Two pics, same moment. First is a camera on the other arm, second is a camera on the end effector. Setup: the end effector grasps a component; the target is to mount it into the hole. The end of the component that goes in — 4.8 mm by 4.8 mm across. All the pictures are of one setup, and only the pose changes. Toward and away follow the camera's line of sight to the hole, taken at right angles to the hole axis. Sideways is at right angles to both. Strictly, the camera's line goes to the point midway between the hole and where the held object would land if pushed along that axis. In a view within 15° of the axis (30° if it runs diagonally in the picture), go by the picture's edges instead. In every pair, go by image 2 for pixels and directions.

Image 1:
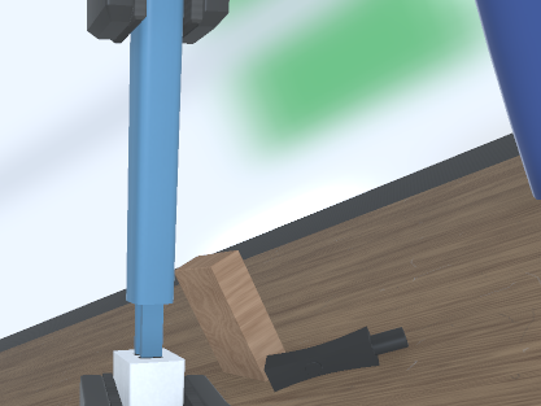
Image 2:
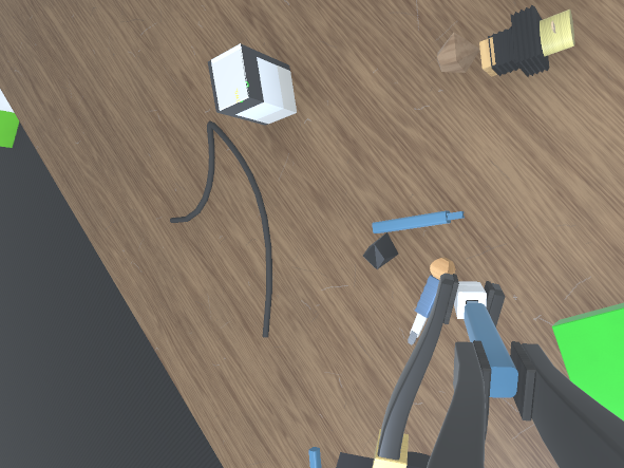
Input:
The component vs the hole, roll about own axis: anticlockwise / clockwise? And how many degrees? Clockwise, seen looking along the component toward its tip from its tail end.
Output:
0°
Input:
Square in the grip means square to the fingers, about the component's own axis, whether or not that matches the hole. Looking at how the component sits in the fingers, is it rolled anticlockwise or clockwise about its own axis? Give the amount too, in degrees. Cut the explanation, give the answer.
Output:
0°
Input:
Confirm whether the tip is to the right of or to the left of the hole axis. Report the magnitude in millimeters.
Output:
0.0 mm
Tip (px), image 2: (471, 305)
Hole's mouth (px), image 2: (471, 305)

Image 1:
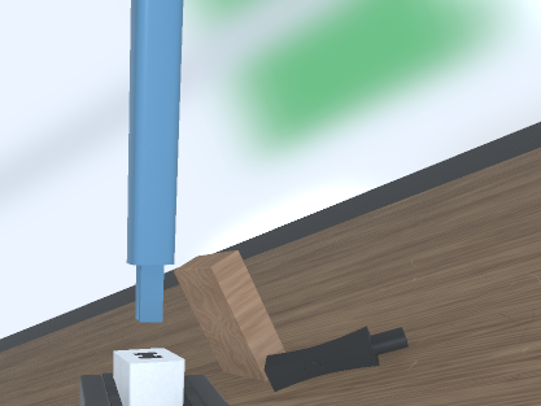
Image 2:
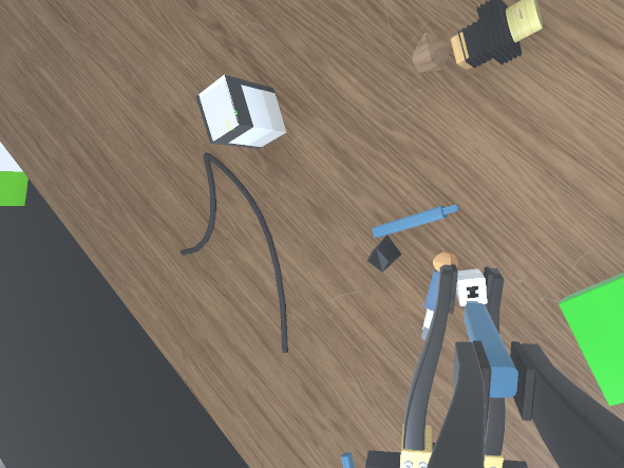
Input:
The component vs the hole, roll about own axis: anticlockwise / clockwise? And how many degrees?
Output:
8° clockwise
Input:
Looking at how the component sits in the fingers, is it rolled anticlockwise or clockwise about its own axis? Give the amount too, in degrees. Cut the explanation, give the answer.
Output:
0°
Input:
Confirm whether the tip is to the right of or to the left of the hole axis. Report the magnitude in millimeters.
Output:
2.8 mm left
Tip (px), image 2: (471, 305)
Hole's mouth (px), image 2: (472, 292)

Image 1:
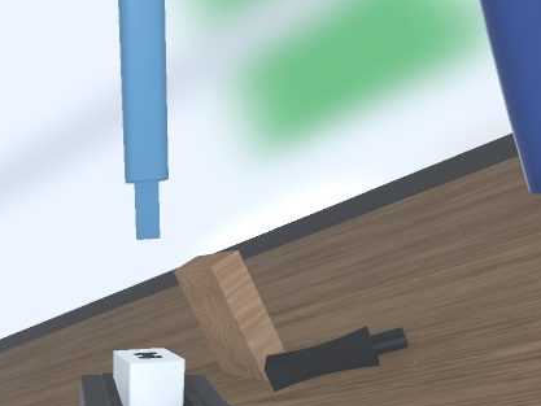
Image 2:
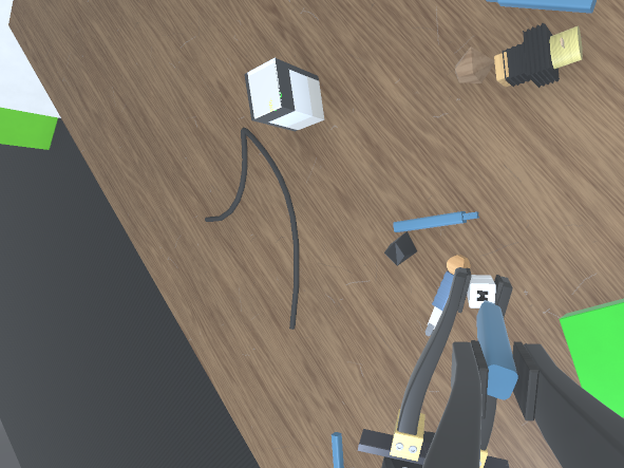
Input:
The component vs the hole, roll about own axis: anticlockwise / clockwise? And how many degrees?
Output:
17° clockwise
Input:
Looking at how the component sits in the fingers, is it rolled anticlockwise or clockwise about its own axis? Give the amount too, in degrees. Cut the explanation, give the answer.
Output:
17° clockwise
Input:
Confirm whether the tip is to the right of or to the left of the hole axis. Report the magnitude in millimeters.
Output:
0.0 mm
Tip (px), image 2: (487, 306)
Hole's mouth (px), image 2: (482, 296)

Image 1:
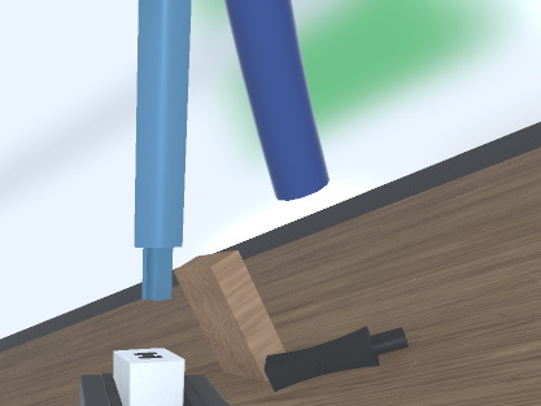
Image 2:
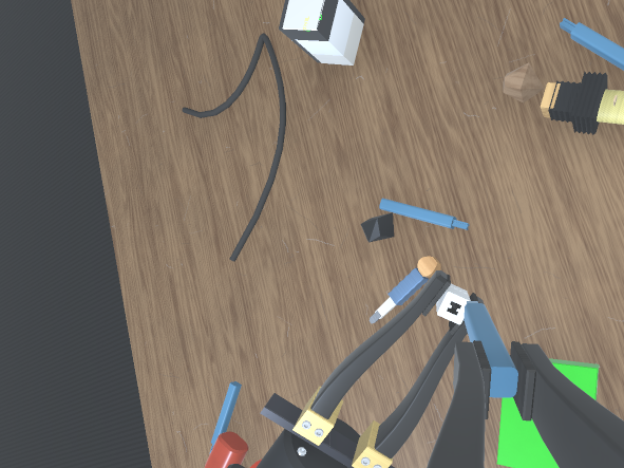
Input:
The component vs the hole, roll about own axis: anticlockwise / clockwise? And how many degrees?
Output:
24° anticlockwise
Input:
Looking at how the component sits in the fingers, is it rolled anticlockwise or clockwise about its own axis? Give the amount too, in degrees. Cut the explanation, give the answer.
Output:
0°
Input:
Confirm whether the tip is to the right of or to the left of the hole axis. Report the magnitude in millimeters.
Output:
8.1 mm right
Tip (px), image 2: (471, 305)
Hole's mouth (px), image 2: (454, 308)

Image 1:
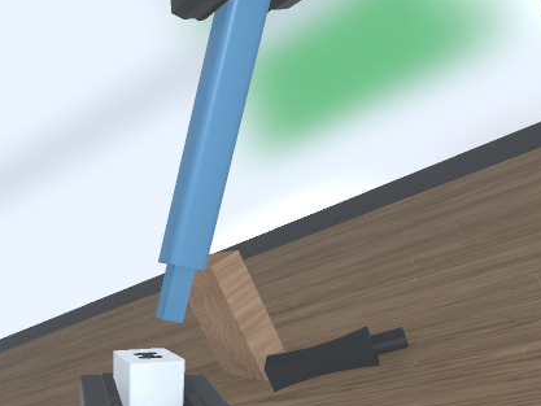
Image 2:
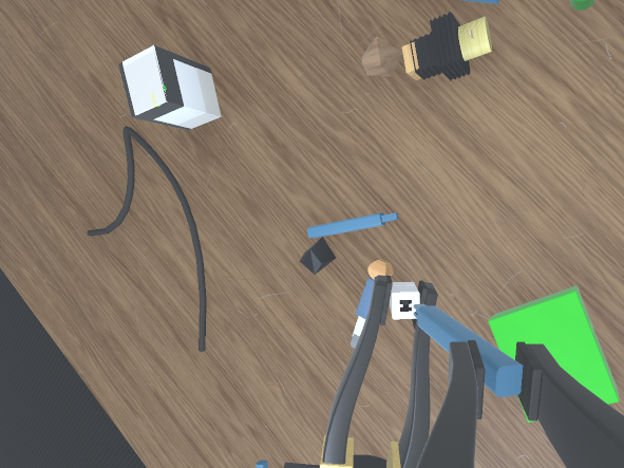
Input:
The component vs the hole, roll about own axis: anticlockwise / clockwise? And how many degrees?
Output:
2° clockwise
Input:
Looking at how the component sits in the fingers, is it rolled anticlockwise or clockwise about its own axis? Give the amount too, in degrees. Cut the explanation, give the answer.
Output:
0°
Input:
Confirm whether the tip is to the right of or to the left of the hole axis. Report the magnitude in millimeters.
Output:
4.6 mm right
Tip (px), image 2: (418, 309)
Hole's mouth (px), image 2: (405, 305)

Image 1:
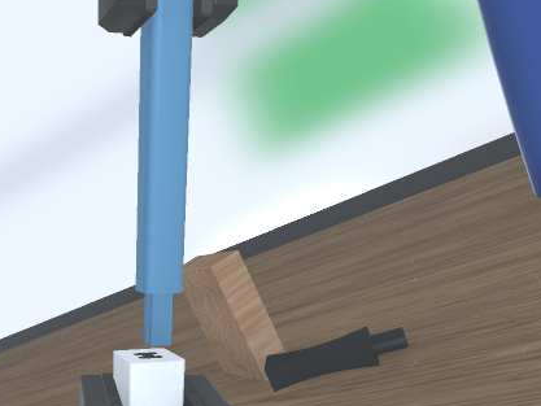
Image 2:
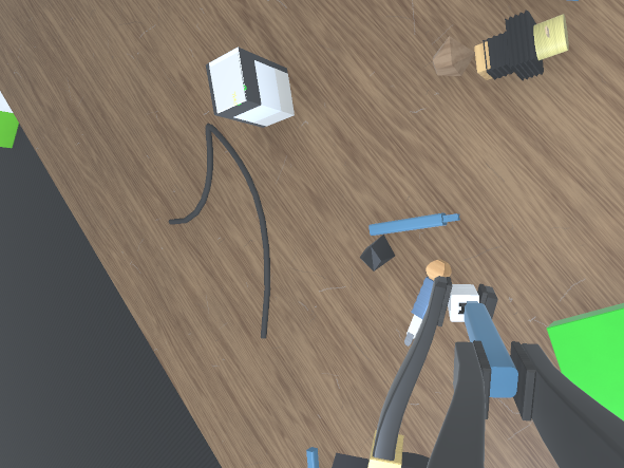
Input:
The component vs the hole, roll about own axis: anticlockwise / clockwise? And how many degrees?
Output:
0°
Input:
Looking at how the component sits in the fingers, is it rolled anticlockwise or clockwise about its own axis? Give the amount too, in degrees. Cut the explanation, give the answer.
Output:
0°
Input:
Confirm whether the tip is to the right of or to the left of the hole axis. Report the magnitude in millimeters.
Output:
3.4 mm right
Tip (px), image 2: (471, 305)
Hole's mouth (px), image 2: (464, 308)
